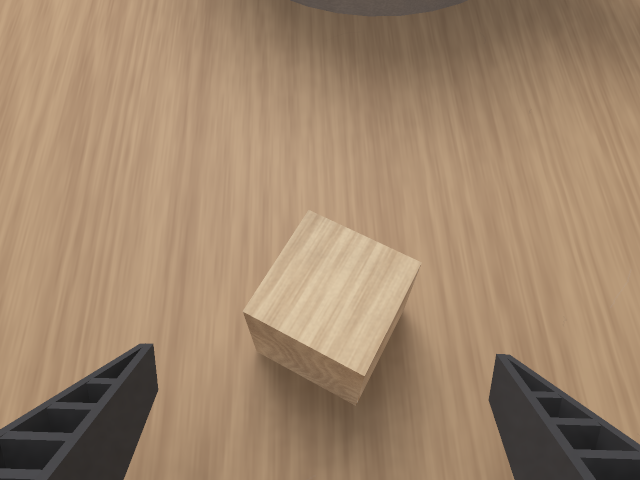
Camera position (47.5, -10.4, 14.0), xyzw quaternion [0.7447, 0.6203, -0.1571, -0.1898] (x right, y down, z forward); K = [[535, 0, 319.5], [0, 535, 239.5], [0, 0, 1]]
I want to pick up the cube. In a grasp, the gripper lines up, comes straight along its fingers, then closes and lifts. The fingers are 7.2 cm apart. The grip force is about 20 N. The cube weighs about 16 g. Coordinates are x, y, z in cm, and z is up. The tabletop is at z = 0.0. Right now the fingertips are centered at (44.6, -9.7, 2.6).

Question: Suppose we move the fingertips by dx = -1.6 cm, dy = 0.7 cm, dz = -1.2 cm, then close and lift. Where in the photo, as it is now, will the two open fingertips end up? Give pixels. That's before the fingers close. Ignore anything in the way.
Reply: (193, 313) and (483, 321)

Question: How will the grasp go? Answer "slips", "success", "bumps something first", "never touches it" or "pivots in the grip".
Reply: success

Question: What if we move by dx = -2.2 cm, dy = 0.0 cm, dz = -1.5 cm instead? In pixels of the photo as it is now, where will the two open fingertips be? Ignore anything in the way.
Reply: (168, 299) and (446, 307)

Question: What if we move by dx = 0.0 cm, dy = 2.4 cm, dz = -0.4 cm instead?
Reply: (266, 353) and (587, 363)
